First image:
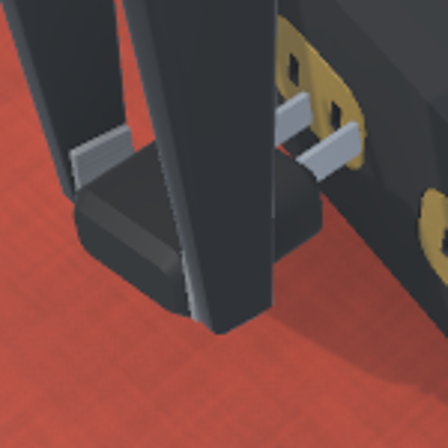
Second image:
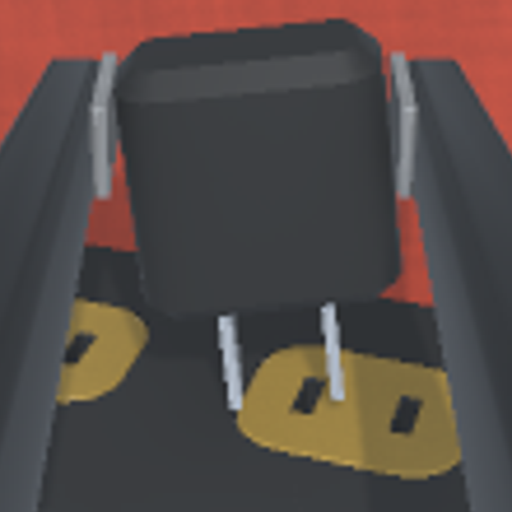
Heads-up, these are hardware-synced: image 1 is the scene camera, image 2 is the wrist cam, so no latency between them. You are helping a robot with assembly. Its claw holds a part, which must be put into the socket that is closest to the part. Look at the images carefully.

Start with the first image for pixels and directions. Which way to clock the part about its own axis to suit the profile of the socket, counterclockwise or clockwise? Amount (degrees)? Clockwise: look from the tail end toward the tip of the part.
Clockwise, 17 degrees
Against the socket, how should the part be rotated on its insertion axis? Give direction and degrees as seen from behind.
Clockwise 17°
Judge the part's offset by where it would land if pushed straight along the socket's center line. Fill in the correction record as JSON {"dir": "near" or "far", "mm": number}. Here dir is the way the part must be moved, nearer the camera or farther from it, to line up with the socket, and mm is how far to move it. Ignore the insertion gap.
{"dir": "far", "mm": 7}
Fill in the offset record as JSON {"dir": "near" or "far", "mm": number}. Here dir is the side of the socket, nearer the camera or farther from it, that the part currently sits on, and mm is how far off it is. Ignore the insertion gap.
{"dir": "near", "mm": 7}
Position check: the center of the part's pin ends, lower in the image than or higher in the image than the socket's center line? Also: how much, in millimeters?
Lower, 6 mm
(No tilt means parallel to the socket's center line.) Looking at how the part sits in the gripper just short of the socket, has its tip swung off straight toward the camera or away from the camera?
Its tip has swung 6° away from the camera.
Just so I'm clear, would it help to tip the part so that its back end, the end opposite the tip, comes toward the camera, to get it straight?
No
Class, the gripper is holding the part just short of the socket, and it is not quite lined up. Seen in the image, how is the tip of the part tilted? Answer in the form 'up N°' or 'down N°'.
up 4°
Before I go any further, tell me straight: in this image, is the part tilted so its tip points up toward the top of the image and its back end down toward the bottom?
Yes
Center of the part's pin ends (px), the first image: x=333, y=120
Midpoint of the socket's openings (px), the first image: x=314, y=93
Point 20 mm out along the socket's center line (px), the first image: x=222, y=145
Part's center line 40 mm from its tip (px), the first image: x=159, y=237
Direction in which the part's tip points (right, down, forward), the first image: [0.76, -0.49, 0.43]
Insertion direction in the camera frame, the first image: [0.83, -0.46, 0.32]
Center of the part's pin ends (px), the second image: x=287, y=391
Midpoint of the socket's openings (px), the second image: x=356, y=405
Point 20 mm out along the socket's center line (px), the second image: x=363, y=264
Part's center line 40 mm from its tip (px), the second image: x=252, y=105
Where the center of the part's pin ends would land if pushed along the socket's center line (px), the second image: x=286, y=406
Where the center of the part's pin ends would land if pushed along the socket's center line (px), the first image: x=343, y=114
